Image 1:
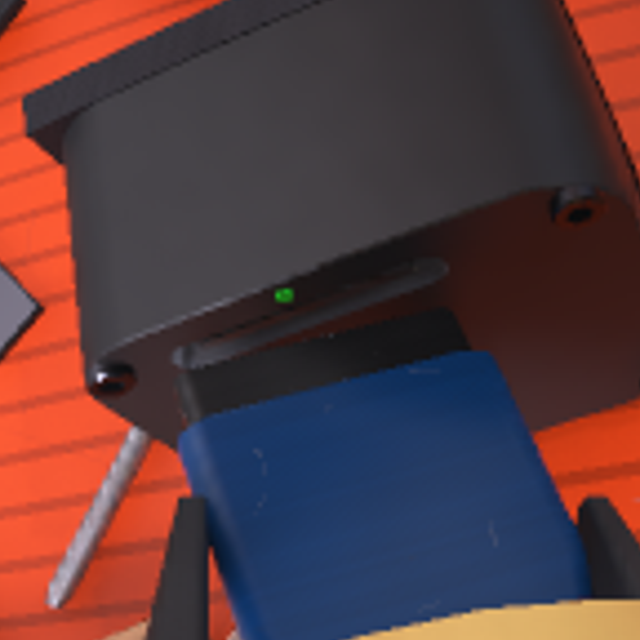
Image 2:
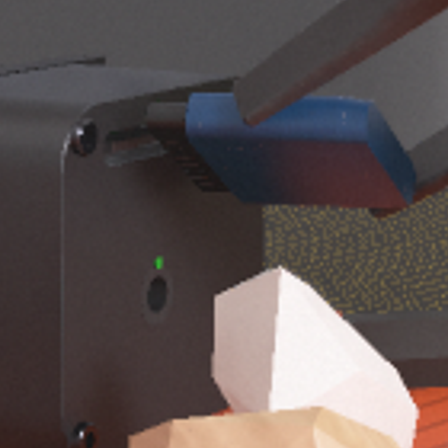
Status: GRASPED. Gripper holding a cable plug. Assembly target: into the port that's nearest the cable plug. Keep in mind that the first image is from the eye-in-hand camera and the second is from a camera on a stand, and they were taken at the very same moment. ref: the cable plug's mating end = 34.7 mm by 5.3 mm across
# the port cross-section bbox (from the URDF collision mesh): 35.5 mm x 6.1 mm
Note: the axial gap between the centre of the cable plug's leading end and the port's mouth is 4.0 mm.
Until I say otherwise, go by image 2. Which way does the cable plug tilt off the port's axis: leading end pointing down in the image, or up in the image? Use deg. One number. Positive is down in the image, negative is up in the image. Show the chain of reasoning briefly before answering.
Leading end at (176,148)
30 mm back along its center line: (337,153)
If it were straight, that would be at (325,160)
The difference has a component of 8.4 px up in the image
At about 5.71 px/mm, that's 8.4 / 5.71 = 1.5 mm
Its back end leans asin(1.5 / 30) = 3° that way, so its leading end points down in the image
Answer: 3
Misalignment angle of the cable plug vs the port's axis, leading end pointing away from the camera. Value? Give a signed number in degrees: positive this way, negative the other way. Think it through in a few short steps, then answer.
If it were straight, the cable plug would be seen about 59° from end-on
It's seen about 70° from end-on
Its back end leans 70 - 59 = 11° farther from the camera, so its leading end points closer to the camera
Answer: -11
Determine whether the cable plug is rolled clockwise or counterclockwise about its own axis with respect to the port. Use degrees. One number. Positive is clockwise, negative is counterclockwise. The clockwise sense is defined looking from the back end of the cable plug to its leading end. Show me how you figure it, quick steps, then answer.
Across its leading end, its midline runs from (174,161) to (178,134)
Matched to the port, that would run from (176,162) to (176,133)
So it's rolled about 29° clockwise
Answer: 29
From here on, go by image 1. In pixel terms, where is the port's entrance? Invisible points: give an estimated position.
(305,314)
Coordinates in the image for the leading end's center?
(315,349)
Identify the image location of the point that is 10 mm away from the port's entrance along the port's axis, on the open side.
(319,390)
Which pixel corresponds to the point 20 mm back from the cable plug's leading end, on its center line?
(375,493)
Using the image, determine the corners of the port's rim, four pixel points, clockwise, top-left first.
(163,354), (435,252), (453,275), (187,372)
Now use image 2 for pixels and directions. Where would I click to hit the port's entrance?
(157,138)
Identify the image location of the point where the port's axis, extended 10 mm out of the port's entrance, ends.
(205,142)
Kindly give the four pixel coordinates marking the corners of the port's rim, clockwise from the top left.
(103,133), (207,111), (207,143), (103,168)
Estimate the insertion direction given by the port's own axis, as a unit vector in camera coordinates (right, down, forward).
[-0.91, -0.07, 0.41]
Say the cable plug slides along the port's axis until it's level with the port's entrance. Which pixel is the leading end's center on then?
(157,146)
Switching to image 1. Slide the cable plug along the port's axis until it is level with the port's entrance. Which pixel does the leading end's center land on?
(310,319)
